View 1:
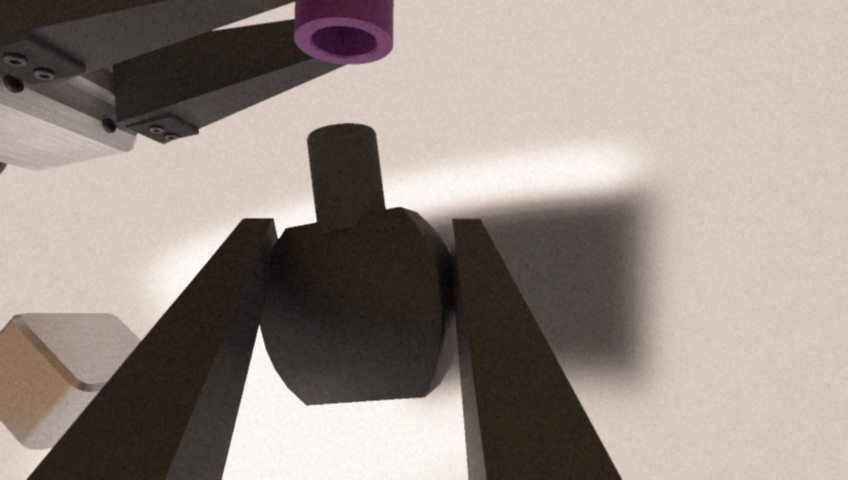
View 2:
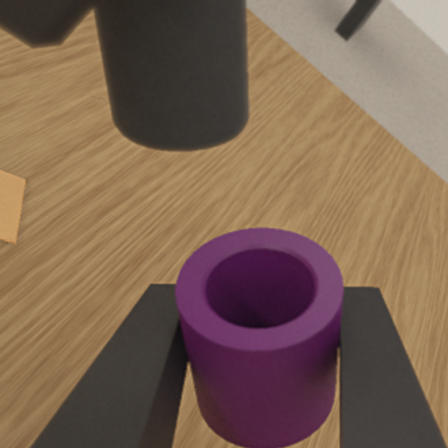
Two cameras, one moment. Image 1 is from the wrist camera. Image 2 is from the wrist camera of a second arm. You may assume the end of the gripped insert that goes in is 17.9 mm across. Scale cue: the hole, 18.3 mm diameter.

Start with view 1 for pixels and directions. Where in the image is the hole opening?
(344, 43)
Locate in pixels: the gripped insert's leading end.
(341, 134)
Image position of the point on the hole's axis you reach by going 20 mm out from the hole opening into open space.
(343, 112)
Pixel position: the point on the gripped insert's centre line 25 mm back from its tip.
(353, 229)
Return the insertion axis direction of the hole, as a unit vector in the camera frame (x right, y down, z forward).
[0.00, -1.00, 0.09]
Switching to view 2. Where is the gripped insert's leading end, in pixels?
(182, 120)
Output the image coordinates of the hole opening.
(260, 284)
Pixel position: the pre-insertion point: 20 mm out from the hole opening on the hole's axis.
(254, 189)
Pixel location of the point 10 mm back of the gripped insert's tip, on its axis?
(175, 45)
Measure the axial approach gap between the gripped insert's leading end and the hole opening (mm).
29.4
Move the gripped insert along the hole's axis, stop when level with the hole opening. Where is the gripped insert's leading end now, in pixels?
(205, 271)
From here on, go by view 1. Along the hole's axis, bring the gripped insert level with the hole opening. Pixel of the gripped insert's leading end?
(342, 25)
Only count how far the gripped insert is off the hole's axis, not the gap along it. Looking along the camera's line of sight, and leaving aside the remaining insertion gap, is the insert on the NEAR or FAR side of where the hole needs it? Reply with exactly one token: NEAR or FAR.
NEAR
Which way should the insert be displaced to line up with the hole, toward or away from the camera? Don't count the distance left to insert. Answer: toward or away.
away
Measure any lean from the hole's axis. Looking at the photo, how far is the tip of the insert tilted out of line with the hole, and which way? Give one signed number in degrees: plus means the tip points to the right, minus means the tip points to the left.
-8°
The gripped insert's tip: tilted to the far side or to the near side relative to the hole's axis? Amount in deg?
1 degree to the far side
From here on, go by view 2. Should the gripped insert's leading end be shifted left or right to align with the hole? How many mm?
8.8 mm right
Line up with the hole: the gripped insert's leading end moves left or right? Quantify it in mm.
8.8 mm right
